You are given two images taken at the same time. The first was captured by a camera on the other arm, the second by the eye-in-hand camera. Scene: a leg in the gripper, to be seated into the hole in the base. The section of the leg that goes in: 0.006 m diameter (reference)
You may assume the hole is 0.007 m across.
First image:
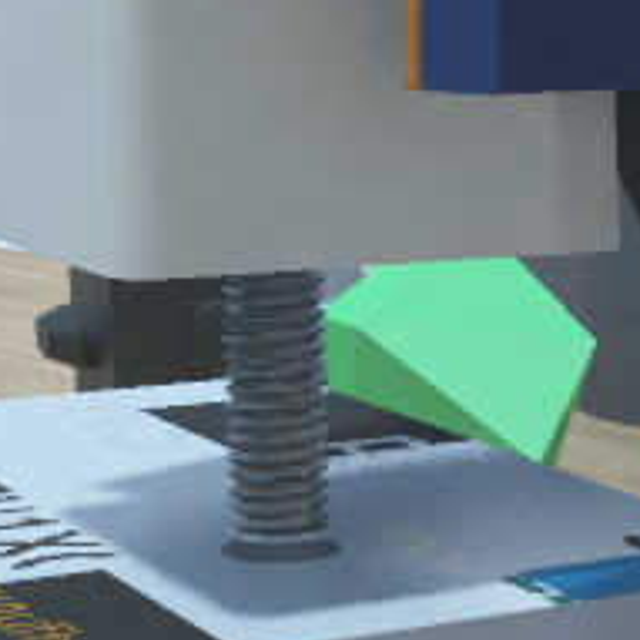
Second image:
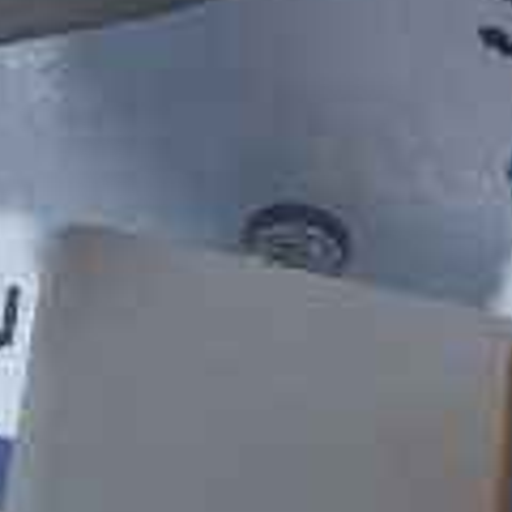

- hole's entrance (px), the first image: (281, 548)
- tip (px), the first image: (280, 532)
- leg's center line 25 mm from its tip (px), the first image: (268, 82)
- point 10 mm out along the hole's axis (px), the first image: (276, 376)
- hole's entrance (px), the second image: (296, 245)
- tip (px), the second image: (294, 256)
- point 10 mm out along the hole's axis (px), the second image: (278, 356)
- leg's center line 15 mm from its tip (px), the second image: (268, 426)
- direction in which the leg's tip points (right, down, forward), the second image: [0.06, -0.79, 0.61]
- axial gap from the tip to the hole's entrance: 1.0 mm
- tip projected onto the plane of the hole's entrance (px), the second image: (296, 245)
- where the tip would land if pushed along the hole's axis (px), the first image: (280, 548)
